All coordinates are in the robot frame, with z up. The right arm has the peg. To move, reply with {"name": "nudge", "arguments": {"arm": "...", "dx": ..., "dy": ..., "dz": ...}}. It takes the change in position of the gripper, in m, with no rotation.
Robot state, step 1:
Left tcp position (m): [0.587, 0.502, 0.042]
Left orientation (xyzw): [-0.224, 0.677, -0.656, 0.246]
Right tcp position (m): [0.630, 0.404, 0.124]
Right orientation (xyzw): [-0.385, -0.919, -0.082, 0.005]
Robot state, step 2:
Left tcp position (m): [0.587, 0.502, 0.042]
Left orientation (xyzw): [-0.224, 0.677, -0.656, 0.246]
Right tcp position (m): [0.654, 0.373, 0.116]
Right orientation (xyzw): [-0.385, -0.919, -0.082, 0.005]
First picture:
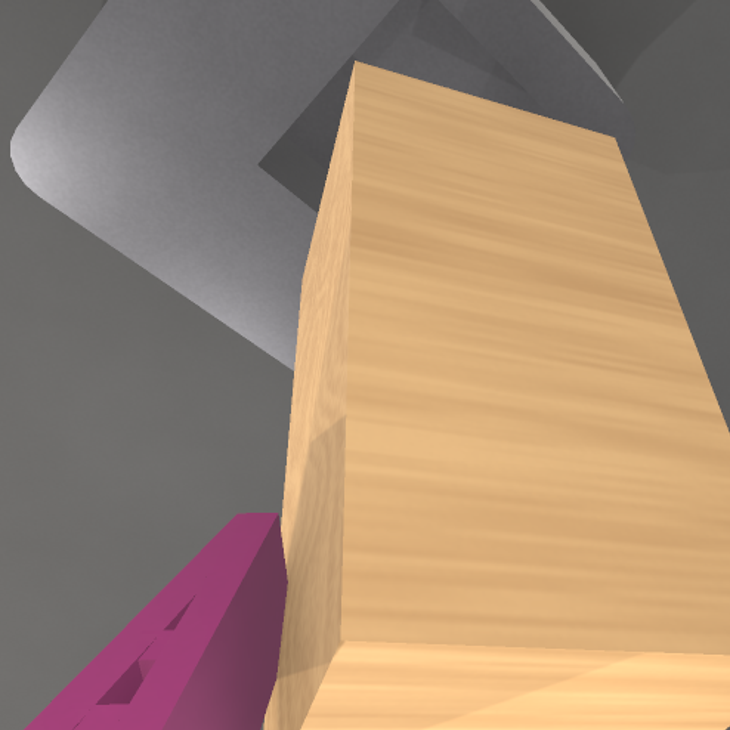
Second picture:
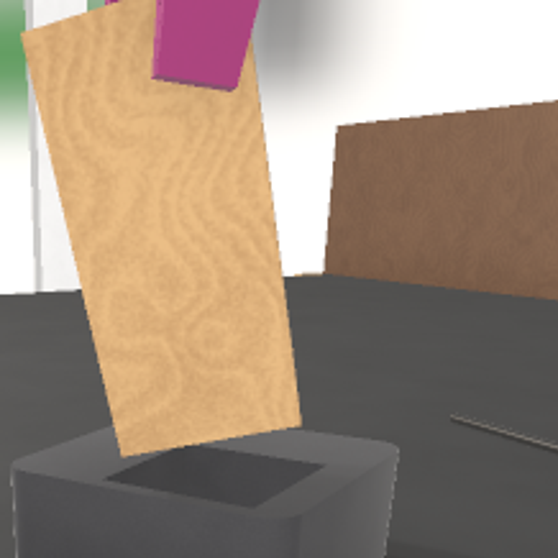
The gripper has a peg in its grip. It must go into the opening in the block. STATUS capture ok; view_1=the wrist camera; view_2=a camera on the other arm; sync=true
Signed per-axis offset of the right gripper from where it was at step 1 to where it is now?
[0.024, -0.031, -0.008]
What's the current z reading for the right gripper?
0.116
